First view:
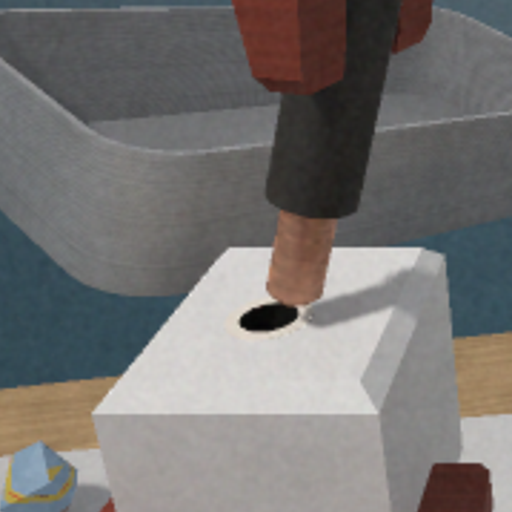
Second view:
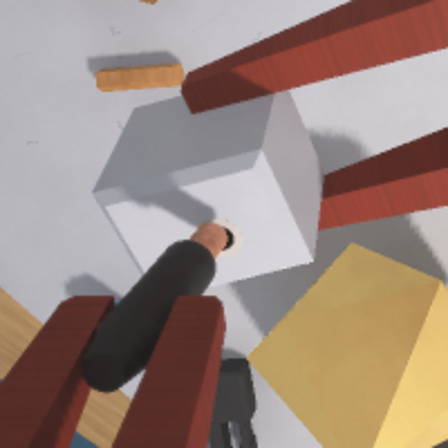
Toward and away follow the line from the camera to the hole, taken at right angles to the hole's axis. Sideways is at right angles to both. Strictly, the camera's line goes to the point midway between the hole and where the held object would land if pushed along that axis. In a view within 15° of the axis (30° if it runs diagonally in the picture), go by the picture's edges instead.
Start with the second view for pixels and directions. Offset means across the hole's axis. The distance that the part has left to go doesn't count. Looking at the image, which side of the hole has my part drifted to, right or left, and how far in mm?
Left, 0.9 mm
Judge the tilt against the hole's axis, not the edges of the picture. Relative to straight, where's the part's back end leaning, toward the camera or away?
It's leaning toward the camera.
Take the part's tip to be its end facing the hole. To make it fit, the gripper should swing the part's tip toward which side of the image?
Left
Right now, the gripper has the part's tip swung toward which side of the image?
Right
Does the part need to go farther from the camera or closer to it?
Farther from the camera, by 3.3 mm.
